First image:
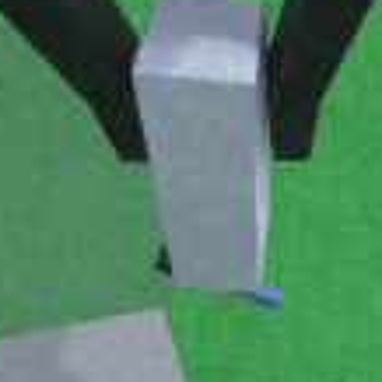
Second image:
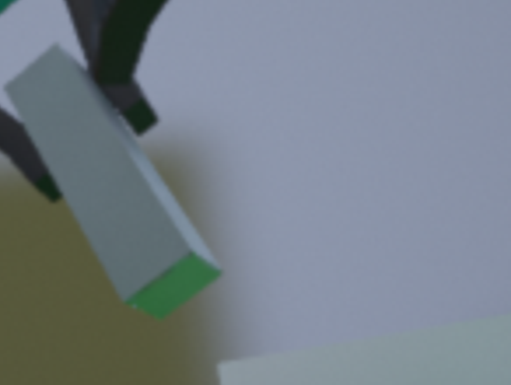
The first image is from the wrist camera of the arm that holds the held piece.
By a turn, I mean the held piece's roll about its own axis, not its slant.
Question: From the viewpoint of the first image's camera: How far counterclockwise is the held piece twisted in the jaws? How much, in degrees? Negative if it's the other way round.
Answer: -5.7
